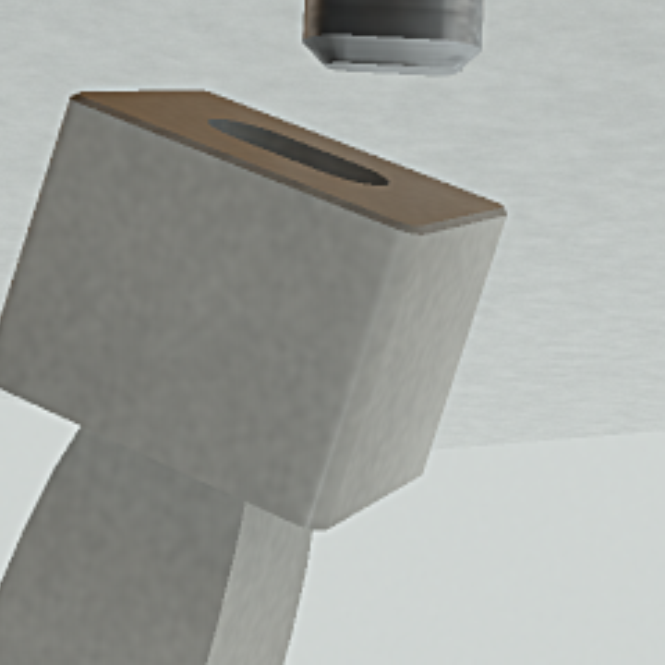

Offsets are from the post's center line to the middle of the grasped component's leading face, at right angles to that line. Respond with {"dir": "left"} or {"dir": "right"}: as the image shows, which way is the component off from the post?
{"dir": "left"}
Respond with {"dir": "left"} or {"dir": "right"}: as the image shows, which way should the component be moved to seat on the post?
{"dir": "right"}
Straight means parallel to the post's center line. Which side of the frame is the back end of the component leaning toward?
Left
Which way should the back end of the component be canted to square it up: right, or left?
It should be canted right.
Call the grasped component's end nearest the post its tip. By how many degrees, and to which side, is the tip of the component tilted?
14° to the right
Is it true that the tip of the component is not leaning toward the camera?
No
